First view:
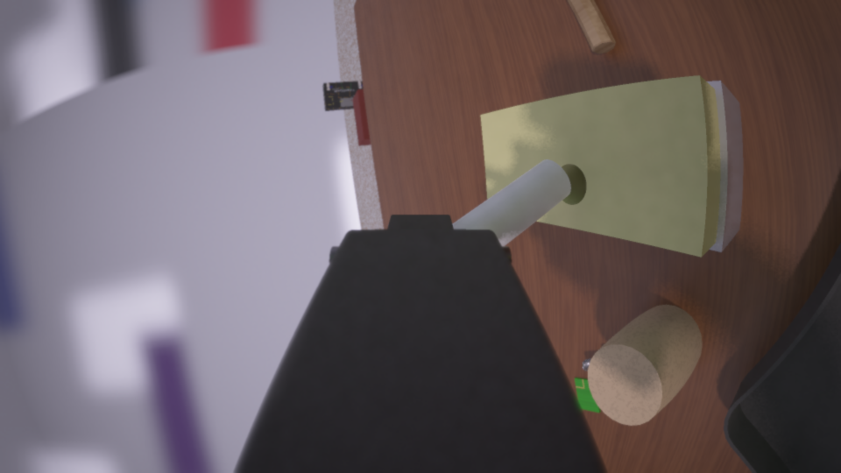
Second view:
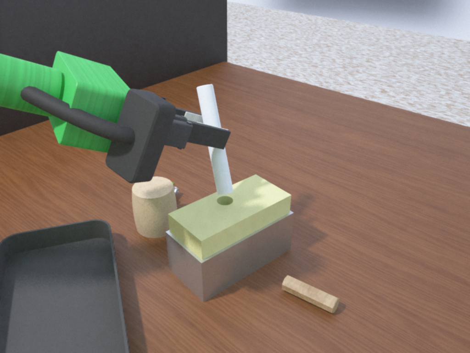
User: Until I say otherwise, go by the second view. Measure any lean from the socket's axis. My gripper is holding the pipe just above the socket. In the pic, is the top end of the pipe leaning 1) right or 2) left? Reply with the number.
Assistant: 2
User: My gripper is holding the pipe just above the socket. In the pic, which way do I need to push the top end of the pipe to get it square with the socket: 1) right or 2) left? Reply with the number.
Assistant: 1
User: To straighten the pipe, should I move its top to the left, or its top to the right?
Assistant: Top to the right
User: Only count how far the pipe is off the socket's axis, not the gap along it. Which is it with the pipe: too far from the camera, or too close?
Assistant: Too close to the camera, 4 mm.
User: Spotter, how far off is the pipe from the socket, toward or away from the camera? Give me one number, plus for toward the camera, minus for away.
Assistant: +4 mm
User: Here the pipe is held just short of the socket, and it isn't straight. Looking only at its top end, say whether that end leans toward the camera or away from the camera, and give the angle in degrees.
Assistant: Away from the camera, 25°
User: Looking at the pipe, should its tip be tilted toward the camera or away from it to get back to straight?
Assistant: away
